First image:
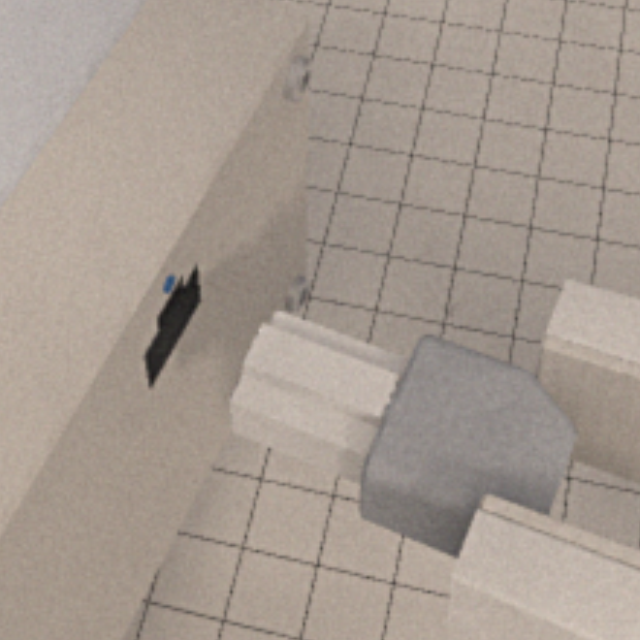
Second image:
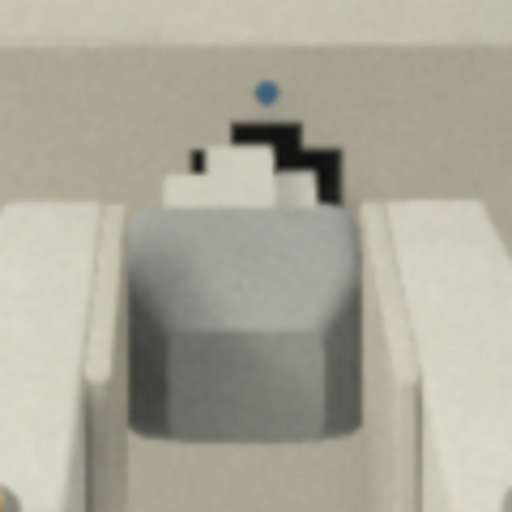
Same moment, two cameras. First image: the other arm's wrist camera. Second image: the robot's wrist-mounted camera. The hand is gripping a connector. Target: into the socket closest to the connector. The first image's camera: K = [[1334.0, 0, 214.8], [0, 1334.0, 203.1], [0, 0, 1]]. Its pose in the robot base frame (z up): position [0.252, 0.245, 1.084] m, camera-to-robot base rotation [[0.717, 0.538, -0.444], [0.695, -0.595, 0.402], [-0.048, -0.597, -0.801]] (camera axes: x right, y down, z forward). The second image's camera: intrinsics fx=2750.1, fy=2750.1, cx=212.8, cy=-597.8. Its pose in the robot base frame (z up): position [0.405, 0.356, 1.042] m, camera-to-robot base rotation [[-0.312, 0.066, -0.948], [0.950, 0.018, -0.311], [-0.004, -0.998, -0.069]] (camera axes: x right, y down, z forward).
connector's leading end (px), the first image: [252, 369]
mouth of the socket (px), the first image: [173, 326]
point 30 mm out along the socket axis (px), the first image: [438, 430]
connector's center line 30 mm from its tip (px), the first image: [536, 481]
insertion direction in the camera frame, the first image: [-0.90, -0.32, 0.29]
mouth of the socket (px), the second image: [266, 192]
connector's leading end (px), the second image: [239, 214]
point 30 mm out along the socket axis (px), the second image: [276, 341]
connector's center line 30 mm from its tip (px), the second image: [245, 373]
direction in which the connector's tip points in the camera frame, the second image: [0.00, -0.07, 1.00]
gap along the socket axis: 10.5 mm
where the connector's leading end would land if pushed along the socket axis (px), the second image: [237, 167]
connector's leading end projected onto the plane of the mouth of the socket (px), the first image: [161, 333]
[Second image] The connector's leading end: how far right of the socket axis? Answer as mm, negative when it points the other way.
-2.3
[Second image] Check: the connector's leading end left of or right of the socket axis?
left
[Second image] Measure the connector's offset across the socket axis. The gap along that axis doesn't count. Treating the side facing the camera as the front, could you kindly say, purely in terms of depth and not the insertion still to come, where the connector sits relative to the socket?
In front of it
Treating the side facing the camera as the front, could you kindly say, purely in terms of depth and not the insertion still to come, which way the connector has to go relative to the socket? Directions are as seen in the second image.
Toward the back
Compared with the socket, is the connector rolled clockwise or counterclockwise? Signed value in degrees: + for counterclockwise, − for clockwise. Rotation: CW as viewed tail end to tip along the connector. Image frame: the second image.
0
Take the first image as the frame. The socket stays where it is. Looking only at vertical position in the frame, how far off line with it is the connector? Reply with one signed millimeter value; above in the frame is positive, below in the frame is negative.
-1.2 mm
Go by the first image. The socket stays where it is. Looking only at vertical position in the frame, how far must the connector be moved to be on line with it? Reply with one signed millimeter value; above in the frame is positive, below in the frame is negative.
+1.2 mm
